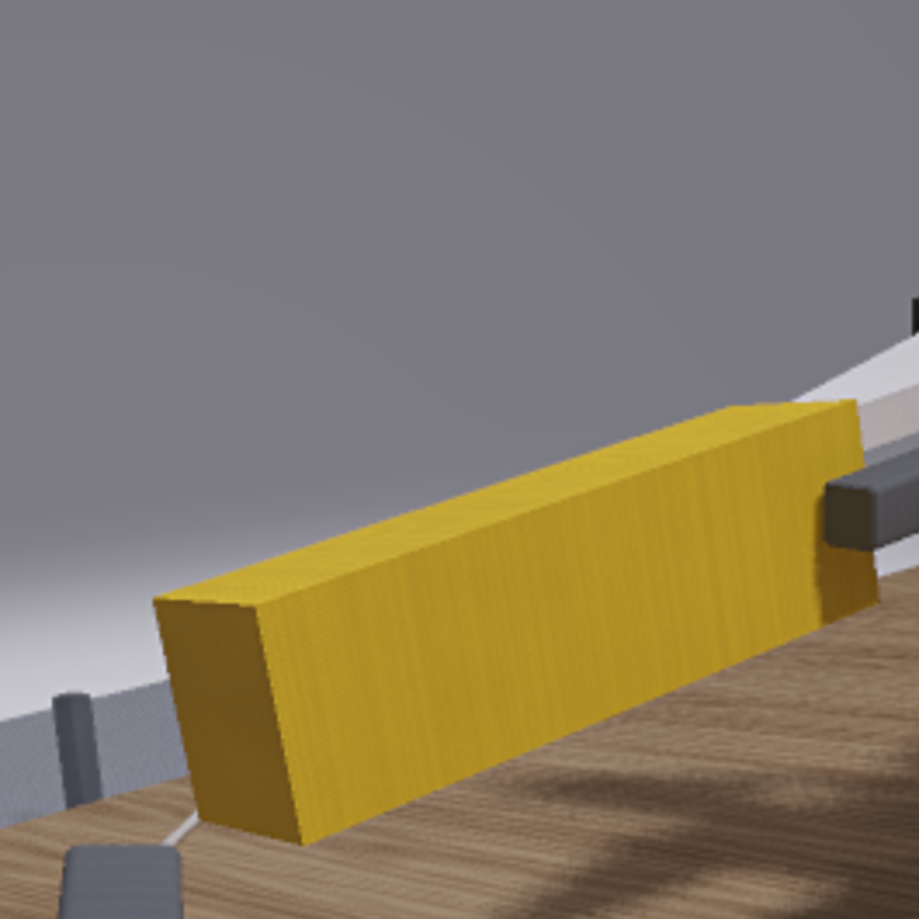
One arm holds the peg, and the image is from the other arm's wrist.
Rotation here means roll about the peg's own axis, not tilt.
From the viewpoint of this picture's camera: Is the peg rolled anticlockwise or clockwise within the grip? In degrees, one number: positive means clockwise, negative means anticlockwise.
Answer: -7.3

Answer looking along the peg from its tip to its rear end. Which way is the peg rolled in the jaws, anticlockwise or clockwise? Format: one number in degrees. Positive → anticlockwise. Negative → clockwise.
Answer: 7.3

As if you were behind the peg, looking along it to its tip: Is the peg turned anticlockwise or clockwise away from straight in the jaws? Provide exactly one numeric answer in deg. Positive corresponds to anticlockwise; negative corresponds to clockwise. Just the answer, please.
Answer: -7.3

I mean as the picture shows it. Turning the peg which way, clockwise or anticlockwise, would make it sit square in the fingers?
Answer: Clockwise
